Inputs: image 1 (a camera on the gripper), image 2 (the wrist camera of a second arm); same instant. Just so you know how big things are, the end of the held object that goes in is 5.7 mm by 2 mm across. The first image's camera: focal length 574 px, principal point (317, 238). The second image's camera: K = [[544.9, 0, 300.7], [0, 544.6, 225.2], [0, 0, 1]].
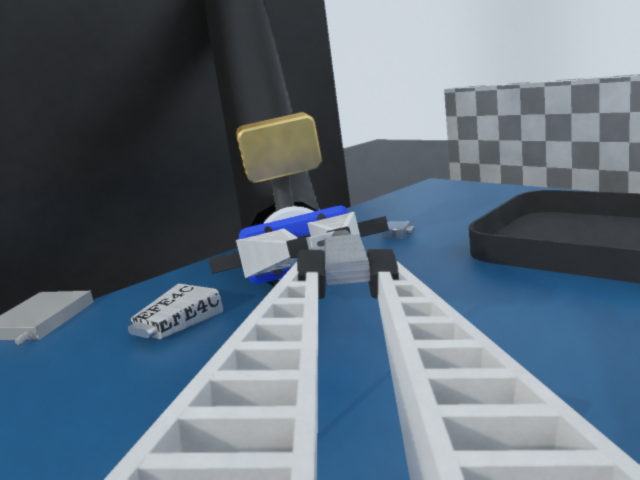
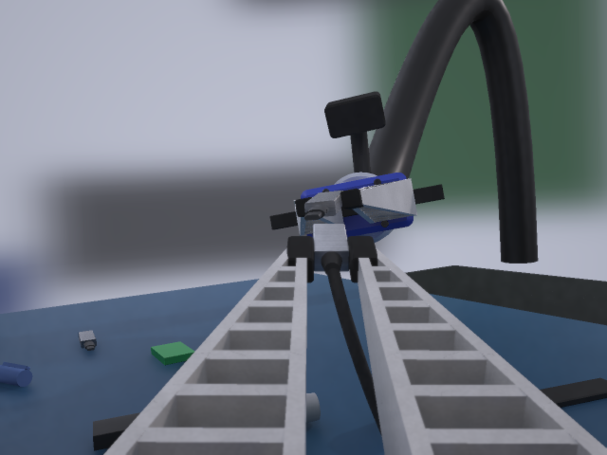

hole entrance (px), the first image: (324, 242)
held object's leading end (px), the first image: (340, 232)
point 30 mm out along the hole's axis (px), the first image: (334, 241)
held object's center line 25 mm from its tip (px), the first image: (343, 246)
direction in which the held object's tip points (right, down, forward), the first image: [0.01, -0.19, 0.98]
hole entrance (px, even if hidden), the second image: (328, 233)
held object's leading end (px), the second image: (311, 217)
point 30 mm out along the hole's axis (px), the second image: (326, 206)
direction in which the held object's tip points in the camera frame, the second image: [-0.17, 0.17, -0.97]
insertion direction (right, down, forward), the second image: [-0.01, 0.34, -0.94]
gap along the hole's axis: 9.7 mm
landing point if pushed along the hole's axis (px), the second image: (311, 226)
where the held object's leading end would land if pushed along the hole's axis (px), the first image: (337, 233)

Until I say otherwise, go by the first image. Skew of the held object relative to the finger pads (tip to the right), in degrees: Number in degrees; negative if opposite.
0

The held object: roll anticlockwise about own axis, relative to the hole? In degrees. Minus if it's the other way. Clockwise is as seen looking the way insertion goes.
-8

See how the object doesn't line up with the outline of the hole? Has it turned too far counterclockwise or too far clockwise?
clockwise

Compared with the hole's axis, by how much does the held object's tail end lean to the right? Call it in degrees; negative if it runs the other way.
-6

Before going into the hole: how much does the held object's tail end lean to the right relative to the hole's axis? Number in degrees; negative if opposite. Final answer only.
-6

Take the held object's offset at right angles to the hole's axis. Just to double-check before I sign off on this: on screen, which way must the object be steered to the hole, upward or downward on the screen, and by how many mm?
Downward, 3.6 mm

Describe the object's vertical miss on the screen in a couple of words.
Too far up

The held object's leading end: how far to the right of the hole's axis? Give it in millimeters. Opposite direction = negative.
5.1

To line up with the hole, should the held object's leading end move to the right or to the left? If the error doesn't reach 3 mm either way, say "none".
left

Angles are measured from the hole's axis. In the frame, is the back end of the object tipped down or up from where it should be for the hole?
down

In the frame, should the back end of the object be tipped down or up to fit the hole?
up

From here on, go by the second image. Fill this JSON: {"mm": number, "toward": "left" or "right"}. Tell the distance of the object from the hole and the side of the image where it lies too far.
{"mm": 5.6, "toward": "left"}

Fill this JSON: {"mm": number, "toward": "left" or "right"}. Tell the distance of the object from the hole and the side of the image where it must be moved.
{"mm": 5.6, "toward": "right"}

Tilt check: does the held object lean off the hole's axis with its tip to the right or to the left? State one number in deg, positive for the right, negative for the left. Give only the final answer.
-8

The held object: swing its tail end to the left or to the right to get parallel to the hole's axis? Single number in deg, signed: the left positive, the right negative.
8
